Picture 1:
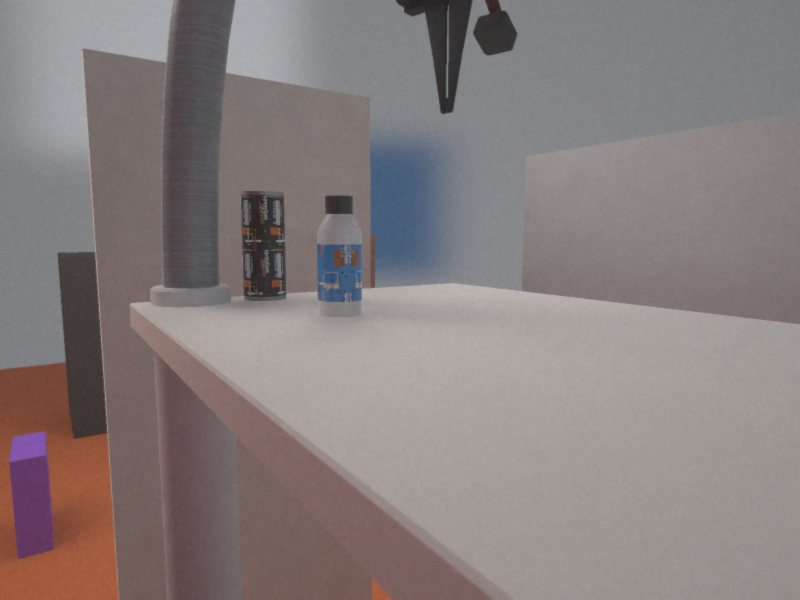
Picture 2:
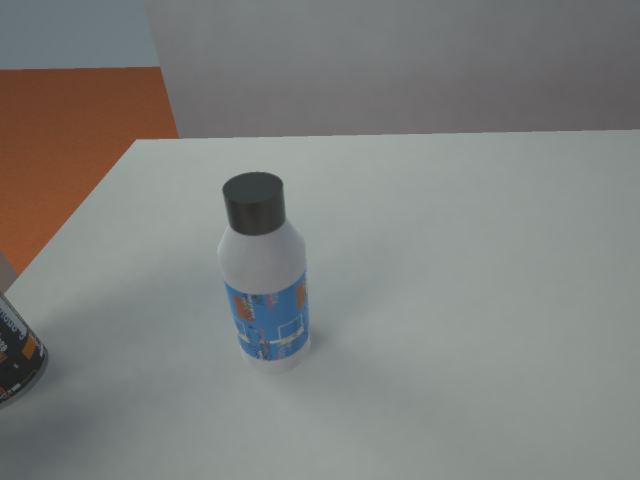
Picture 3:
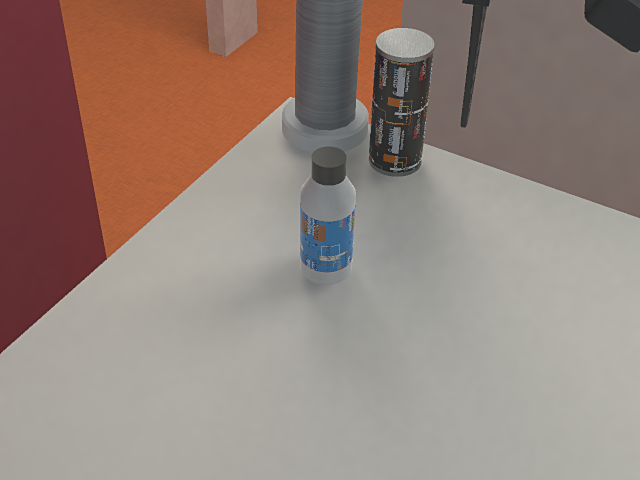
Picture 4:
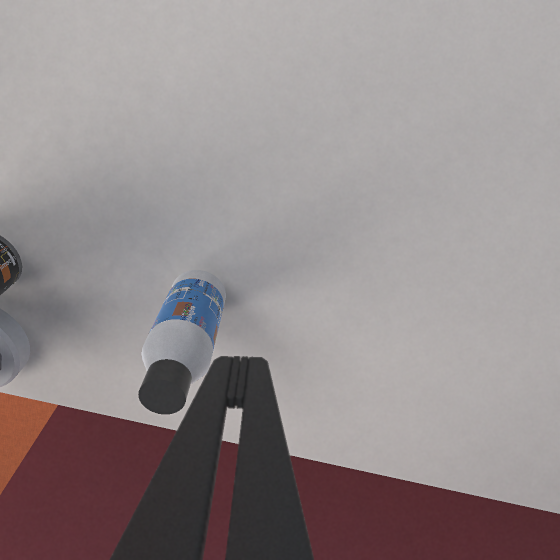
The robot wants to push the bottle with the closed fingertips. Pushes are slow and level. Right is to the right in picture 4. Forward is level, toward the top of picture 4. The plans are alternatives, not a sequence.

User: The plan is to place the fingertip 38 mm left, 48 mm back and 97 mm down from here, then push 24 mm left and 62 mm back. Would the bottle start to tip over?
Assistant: Yes

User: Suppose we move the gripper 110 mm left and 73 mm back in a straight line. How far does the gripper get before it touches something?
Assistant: All the way

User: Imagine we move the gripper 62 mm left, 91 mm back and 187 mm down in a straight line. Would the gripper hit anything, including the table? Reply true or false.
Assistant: true

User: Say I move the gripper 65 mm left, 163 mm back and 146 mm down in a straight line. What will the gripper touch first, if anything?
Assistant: The bottle

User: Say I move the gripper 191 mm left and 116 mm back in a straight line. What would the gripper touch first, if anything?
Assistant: Nothing
